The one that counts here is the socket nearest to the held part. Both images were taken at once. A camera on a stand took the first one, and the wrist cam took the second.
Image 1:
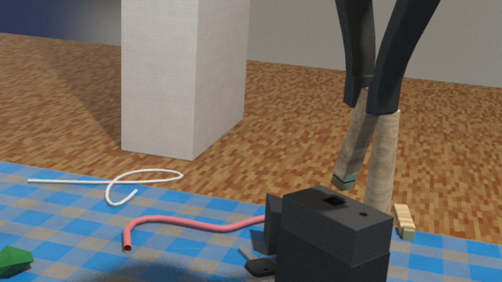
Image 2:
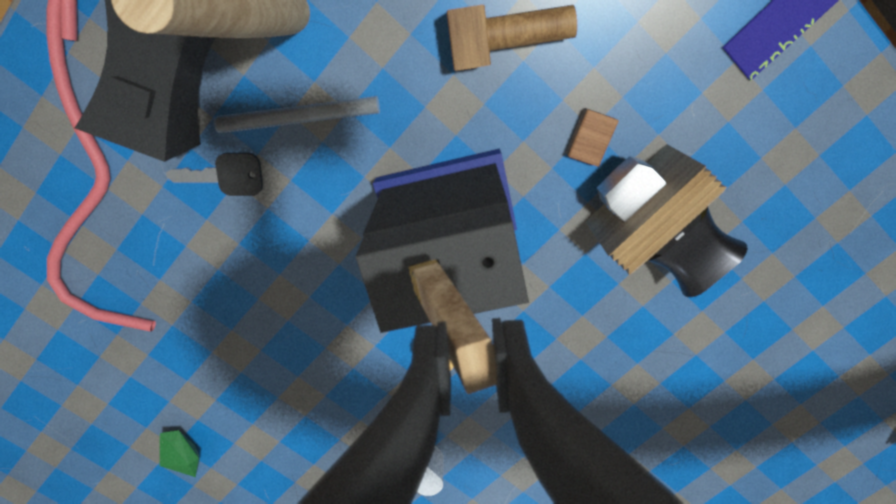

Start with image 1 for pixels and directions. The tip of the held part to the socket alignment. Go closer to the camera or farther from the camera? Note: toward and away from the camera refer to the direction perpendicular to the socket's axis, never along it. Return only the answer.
closer
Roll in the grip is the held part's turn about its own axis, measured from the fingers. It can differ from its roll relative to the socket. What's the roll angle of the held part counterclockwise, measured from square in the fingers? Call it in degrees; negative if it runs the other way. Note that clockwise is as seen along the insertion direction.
8
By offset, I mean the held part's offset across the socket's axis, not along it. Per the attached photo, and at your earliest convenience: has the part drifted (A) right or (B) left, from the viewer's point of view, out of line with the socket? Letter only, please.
A
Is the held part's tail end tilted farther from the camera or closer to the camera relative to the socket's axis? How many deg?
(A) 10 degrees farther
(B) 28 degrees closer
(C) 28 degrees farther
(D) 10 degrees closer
D
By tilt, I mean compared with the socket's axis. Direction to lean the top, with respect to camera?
Away from the camera.
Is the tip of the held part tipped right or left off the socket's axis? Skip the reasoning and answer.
left
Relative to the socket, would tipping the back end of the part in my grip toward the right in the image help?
No
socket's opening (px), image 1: [334, 201]
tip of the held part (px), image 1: [341, 185]
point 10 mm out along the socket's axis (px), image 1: [335, 185]
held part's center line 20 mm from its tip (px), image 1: [351, 158]
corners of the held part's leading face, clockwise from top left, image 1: [330, 182], [341, 180], [351, 188], [340, 191]
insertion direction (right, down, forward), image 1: [-0.06, 0.95, 0.29]
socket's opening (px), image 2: [427, 275]
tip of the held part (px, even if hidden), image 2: [424, 275]
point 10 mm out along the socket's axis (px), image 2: [426, 287]
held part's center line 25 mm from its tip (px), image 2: [441, 303]
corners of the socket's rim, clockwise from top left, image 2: [409, 265], [438, 258], [445, 285], [417, 291]
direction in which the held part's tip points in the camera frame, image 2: [-0.25, -0.31, 0.92]
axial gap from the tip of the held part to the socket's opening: 9.3 mm
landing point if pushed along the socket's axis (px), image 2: [425, 264]
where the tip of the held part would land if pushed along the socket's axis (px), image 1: [339, 199]
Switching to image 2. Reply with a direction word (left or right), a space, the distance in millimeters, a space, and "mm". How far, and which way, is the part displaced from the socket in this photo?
left 1.2 mm
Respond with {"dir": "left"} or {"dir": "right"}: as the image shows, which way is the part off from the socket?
{"dir": "left"}
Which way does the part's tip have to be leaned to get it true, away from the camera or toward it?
Toward
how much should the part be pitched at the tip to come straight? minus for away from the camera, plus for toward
+5°
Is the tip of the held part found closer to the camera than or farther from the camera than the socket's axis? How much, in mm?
4.3 mm closer
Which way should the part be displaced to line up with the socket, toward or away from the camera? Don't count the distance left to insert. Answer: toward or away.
away
